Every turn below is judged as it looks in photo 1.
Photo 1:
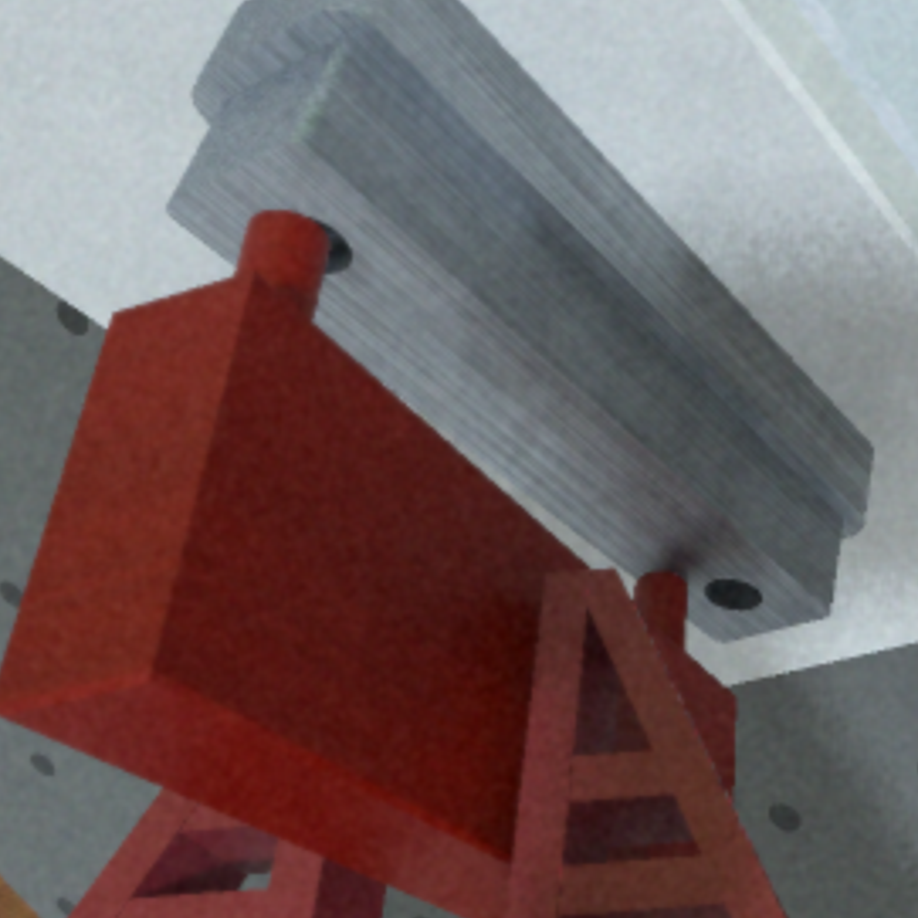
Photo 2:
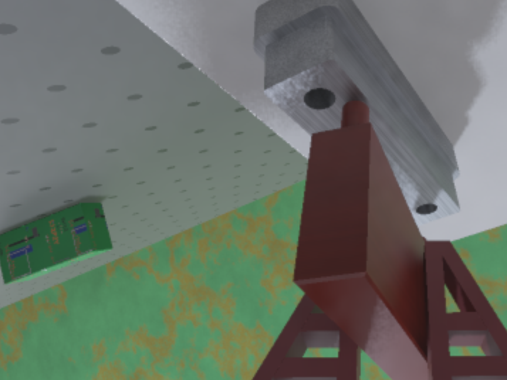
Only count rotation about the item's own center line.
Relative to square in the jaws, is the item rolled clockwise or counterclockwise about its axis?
Counterclockwise
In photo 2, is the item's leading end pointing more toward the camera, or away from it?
Away
